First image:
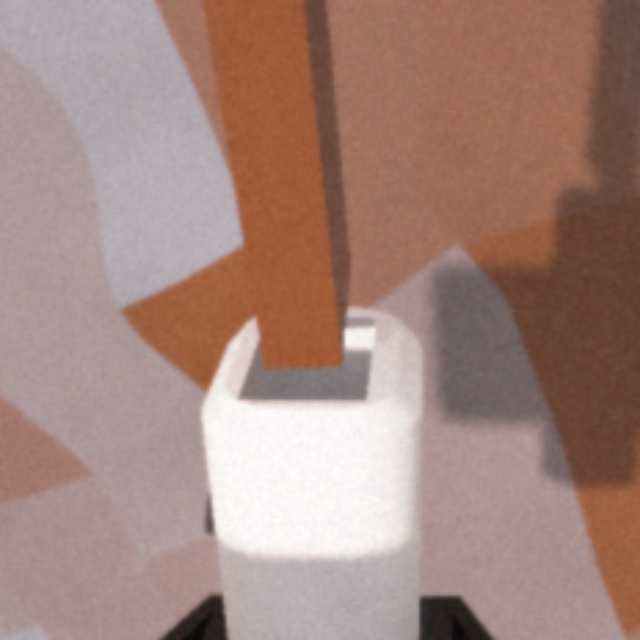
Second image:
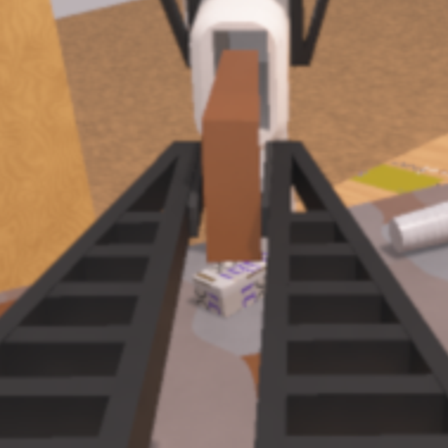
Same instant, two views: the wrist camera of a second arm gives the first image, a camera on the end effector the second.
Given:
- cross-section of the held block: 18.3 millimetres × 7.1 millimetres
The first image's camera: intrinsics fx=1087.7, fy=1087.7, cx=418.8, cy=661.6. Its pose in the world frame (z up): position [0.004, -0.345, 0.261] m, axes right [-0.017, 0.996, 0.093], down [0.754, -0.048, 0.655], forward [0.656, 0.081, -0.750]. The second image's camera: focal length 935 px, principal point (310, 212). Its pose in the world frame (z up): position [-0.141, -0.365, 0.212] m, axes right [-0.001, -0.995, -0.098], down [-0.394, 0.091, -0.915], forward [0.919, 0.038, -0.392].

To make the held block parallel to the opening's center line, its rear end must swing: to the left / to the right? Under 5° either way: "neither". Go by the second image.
neither
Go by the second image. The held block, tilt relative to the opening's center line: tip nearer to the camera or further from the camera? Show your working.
If it were straight, the held block would be seen about 22° from end-on
It's seen about 9° from end-on
Its rear end leans 22 - 9 = 13° nearer to the camera, so its tip points further from the camera
Answer: Further
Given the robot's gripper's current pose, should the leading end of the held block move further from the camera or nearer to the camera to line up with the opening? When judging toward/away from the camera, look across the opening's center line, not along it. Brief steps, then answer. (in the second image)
The second image: tip at (241, 94), opening at (241, 82)
The first image: tip at (310, 314), opening at (312, 355)
Let g be the gap along the axis, d the offset away from the second image's camera, and s the offset to the right in the second image
s ≈ 0.4 mm
In the second image it looks 2.5 mm out along the axis: 0.36 g + 0.93 d = 2.5
In the first image it looks 3.8 mm out along the axis: 0.94 g + 0.33 d + 0.09 s = 3.8
Solving: g = 3.5 mm, d = 1.3 mm
Answer: Nearer
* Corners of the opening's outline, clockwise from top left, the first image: (266, 316), (376, 317), (367, 401), (236, 400)
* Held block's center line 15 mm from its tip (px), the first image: (290, 158)
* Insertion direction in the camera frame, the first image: [-0.01, 0.81, 0.58]
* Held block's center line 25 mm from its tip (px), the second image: (239, 115)
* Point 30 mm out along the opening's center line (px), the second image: (232, 140)
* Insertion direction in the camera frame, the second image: [-0.01, -0.48, 0.88]
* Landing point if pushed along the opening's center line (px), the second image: (242, 88)
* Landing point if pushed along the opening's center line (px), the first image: (311, 350)
